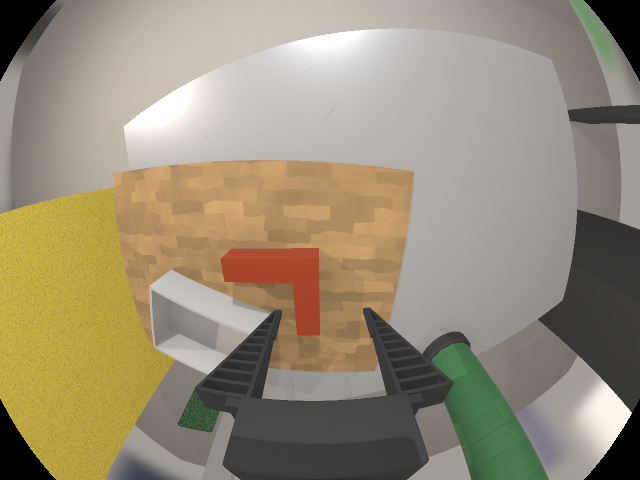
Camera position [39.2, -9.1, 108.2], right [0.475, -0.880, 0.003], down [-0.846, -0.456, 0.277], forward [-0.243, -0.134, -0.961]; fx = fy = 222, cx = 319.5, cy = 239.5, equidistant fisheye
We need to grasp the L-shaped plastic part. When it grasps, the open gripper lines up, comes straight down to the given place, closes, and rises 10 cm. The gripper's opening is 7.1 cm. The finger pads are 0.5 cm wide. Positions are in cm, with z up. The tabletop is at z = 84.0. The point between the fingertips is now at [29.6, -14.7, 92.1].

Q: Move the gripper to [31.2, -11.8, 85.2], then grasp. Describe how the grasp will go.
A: A finger hits the L-shaped plastic part on the way in.

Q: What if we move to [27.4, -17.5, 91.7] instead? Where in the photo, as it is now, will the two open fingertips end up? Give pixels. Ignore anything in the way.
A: [300, 337] and [373, 334]

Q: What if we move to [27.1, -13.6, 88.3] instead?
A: [269, 303] and [335, 303]

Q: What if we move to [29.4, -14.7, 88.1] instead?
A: [287, 291] and [355, 289]

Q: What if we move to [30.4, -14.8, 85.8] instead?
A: [294, 274] and [358, 272]
